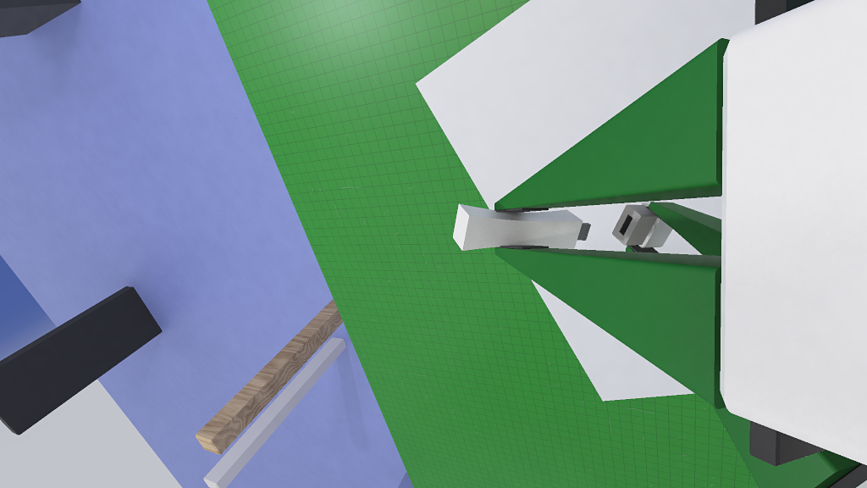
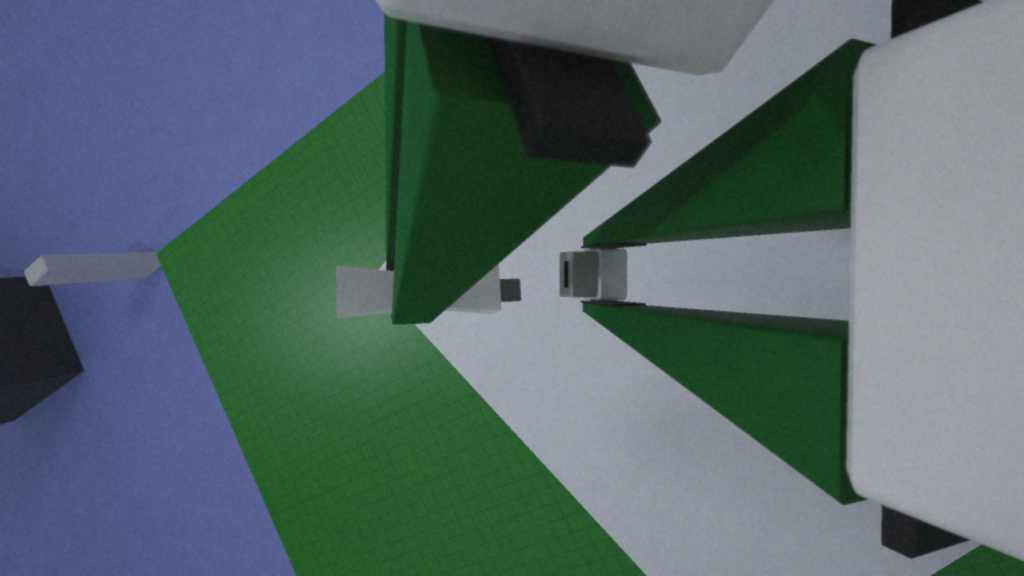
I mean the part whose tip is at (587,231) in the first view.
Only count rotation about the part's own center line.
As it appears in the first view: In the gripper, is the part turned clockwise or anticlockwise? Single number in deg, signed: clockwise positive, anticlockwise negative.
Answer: 24

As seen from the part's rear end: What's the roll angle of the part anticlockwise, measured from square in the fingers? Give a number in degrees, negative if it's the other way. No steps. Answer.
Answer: -24

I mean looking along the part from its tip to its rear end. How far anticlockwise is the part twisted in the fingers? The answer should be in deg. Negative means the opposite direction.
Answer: 24
